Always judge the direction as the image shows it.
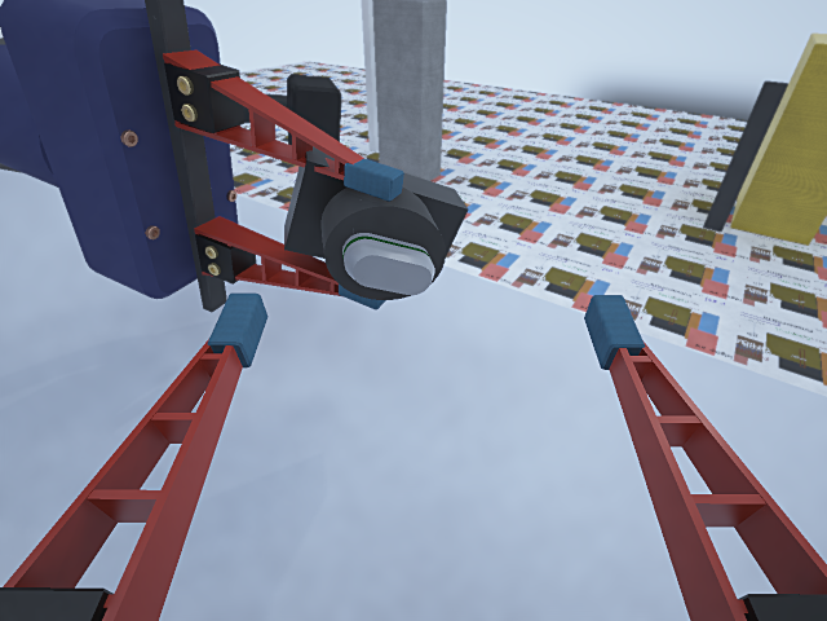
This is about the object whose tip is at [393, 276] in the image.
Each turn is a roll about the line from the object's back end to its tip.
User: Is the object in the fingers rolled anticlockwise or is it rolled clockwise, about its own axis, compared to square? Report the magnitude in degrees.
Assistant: 14 deg clockwise
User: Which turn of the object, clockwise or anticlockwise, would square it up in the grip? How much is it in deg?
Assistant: 14 deg anticlockwise
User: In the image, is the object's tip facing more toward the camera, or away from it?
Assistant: toward
